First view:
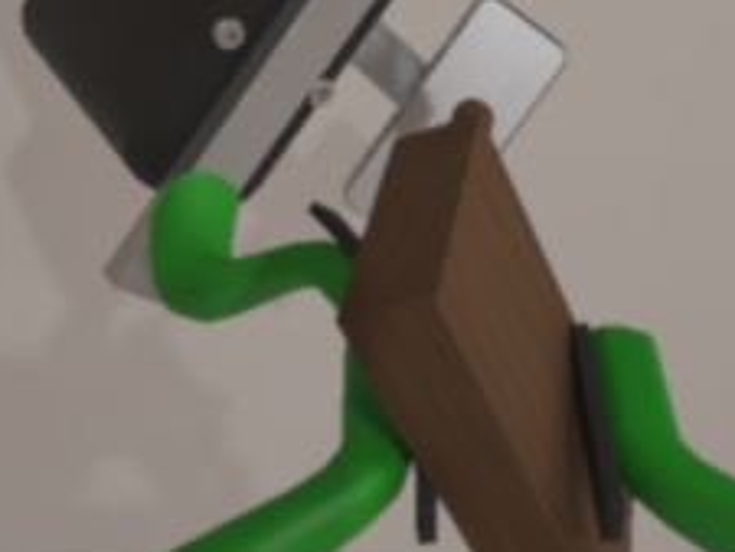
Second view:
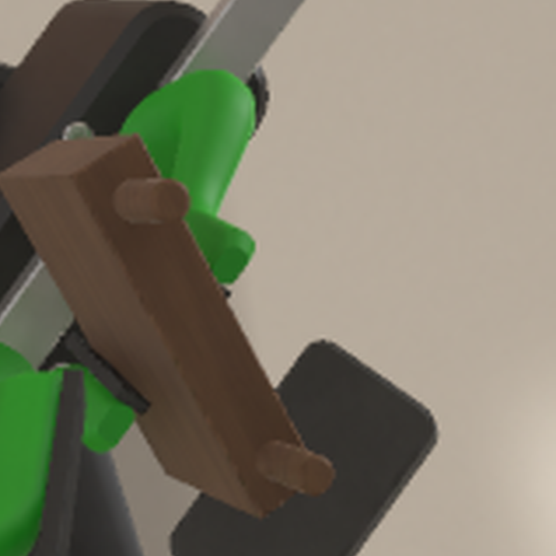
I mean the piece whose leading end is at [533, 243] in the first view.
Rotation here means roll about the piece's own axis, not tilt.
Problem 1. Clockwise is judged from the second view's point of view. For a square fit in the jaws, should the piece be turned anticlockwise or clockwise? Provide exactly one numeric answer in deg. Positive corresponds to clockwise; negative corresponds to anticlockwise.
-25
